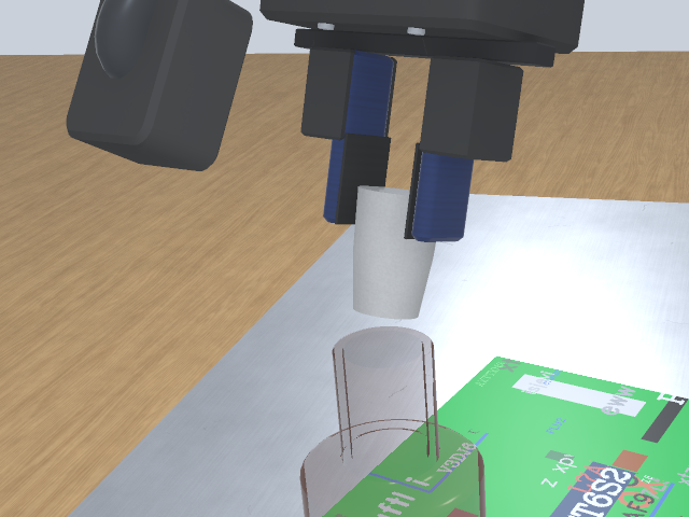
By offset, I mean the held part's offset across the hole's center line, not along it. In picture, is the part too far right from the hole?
Yes

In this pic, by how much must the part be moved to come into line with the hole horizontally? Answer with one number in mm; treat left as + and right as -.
+1.7 mm

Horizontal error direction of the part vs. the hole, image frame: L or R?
R

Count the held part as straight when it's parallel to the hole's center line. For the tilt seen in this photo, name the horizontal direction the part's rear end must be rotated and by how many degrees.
Left, 11°

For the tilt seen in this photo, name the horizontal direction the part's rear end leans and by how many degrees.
Right, 11°

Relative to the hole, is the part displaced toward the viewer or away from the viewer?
Away from the viewer

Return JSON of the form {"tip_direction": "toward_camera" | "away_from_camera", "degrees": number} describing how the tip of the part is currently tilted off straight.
{"tip_direction": "toward_camera", "degrees": 14}

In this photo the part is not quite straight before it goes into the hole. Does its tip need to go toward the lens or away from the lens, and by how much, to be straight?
Away from the lens, 14°
